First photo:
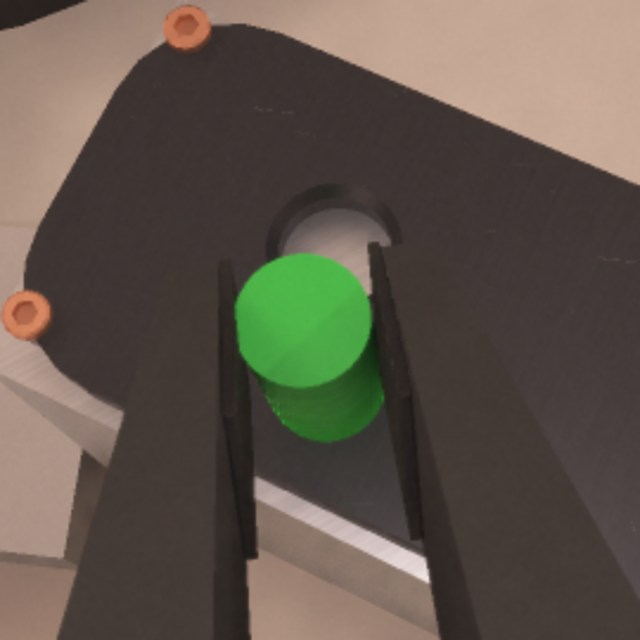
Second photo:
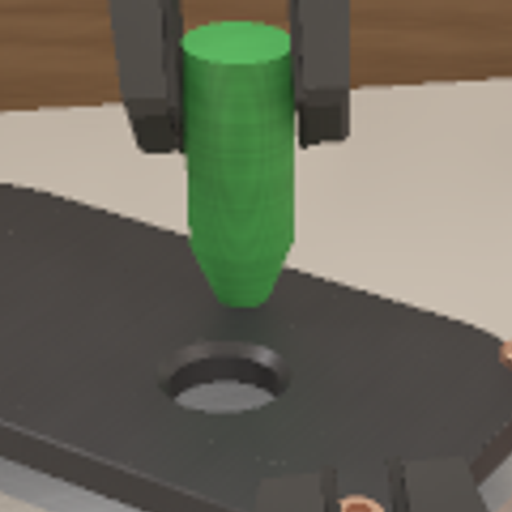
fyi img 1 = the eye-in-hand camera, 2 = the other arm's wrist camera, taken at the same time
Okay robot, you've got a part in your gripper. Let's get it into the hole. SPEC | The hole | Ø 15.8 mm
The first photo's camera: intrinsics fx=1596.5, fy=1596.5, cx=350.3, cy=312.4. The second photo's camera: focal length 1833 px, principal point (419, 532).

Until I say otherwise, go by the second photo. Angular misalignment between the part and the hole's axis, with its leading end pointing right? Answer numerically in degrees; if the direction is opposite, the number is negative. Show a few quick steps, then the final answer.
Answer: Leading end at (242, 294)
30 mm back along its center line: (239, 105)
If it were straight, that would be at (239, 105)
The difference has a component of 0.0 px left
At about 7.2 px/mm, that's 0.0 / 7.2 = 0.0 mm
Its rear end leans asin(0.0 / 30) = 0° that way
So: 0
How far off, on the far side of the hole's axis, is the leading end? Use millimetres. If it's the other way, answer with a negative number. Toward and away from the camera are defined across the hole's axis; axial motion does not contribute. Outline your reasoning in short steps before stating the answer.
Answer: The second photo: leading end at (242, 294), hole at (224, 375)
The first photo: leading end at (333, 399), hole at (334, 248)
Let g be the gap along the axis, d the offset away from the second photo's camera, and s the offset to the right in the second photo
s ≈ 2.9 mm
In the second photo it looks 11.9 mm out along the axis: 0.85 g + 0.52 d = 11.9
In the first photo it looks -19.3 mm out along the axis: 0.32 g - 0.94 d + 0.12 s = -19.3
Solving: g = 1.0 mm, d = 21.2 mm
So: 21.2
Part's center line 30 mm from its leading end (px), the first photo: (310, 341)
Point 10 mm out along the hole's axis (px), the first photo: (327, 224)
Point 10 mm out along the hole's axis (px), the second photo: (222, 312)
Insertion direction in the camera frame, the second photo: [-0.04, 0.80, 0.59]
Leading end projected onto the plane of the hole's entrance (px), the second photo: (242, 300)
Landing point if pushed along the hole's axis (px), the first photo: (333, 400)
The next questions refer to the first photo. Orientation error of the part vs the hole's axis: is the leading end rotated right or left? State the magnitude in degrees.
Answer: 0 degrees
